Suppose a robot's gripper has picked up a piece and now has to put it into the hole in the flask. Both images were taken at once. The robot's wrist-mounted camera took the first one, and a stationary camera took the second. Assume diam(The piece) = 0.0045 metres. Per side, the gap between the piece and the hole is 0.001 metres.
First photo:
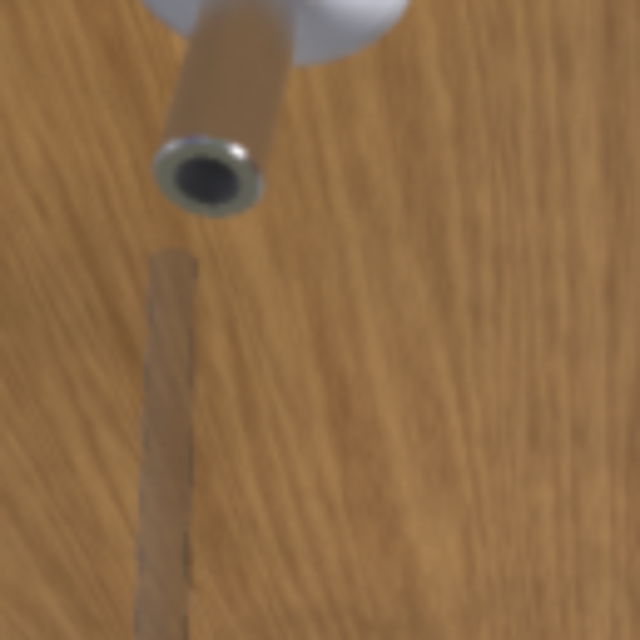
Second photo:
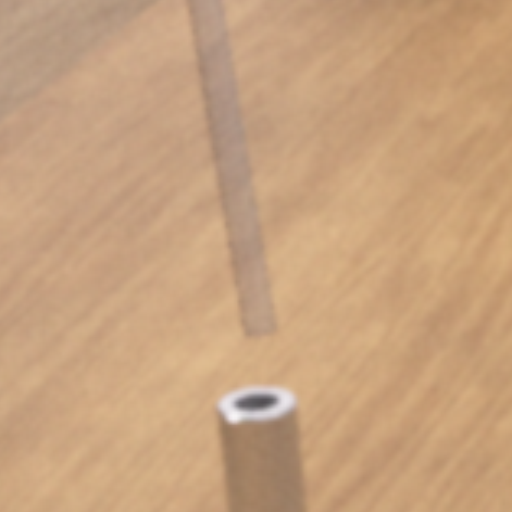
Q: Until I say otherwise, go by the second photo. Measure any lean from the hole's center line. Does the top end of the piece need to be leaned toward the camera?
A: Yes
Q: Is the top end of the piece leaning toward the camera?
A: No
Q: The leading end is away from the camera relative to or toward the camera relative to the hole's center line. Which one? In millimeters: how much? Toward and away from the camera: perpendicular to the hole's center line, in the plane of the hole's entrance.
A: 0.1 mm toward
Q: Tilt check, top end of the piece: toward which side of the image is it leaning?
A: Left
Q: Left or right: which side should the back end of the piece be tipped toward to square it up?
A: Right
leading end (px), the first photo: (173, 261)
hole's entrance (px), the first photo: (207, 181)
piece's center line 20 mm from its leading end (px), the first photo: (167, 458)
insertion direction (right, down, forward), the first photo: [0.22, -0.82, 0.53]
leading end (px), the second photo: (260, 333)
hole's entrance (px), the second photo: (256, 402)
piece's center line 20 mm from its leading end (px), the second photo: (236, 185)
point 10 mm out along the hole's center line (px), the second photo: (249, 333)
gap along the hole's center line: 9.8 mm
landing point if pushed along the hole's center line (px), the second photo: (267, 401)
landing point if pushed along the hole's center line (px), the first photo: (193, 185)
